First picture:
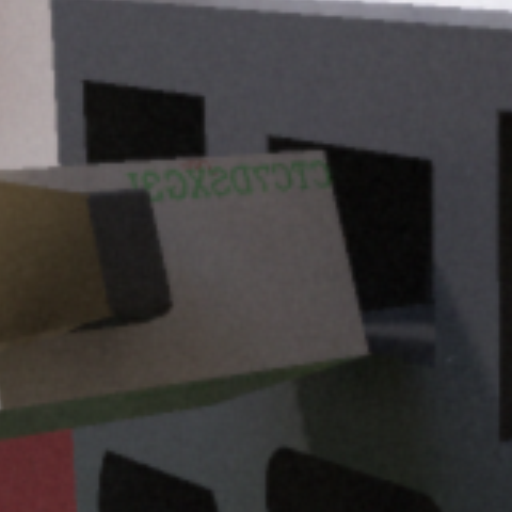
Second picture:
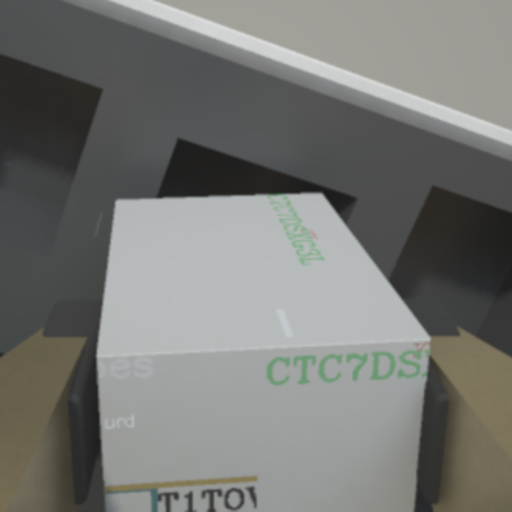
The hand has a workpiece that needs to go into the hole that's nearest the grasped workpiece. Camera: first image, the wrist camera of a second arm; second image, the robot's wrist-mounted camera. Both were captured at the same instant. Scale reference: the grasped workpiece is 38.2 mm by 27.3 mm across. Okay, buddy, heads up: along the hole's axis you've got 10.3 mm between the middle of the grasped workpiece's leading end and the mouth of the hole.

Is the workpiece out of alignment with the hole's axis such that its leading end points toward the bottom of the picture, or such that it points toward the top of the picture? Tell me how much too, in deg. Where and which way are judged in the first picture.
1 degree down
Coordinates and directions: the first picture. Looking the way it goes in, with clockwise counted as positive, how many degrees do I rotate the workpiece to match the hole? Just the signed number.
+20
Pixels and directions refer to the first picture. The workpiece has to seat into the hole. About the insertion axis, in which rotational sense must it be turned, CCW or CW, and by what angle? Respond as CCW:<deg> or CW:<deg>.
CW:20
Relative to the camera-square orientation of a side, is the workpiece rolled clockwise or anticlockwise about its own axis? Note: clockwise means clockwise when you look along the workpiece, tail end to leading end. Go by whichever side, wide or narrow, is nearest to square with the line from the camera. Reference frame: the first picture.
Anticlockwise
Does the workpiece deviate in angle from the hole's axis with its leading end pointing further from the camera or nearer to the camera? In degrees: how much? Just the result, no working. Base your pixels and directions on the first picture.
2 degrees further
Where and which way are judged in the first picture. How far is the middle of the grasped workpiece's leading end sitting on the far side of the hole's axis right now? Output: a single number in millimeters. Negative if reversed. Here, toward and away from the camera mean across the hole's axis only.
5
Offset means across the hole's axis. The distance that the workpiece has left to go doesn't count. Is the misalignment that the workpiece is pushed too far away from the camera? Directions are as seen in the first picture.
Yes
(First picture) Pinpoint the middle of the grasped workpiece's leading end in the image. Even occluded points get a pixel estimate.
[267, 283]
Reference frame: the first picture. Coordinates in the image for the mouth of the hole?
[347, 247]
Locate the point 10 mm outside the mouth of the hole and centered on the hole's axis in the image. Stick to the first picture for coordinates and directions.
[286, 254]
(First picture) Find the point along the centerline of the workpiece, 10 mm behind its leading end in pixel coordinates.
[204, 290]
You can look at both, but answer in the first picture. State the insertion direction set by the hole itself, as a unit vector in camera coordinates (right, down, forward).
[0.71, -0.14, 0.69]
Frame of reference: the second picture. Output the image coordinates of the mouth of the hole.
[245, 229]
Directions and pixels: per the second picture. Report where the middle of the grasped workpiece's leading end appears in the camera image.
[219, 264]
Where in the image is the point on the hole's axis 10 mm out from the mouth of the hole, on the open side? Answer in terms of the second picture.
[250, 250]
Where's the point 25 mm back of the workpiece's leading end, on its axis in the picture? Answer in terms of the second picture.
[236, 332]
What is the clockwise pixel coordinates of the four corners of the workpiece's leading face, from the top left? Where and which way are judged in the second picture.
[116, 199], [321, 193], [315, 323], [121, 333]
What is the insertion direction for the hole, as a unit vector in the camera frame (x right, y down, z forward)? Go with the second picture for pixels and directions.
[-0.05, -0.28, 0.96]
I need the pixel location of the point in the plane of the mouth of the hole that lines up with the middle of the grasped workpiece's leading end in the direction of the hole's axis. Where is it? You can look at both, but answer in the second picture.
[216, 242]
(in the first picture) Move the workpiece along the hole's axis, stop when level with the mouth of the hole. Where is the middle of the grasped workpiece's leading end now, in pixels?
[329, 275]
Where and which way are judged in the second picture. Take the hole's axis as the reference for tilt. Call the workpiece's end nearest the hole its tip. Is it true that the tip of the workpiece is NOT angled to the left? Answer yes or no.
no
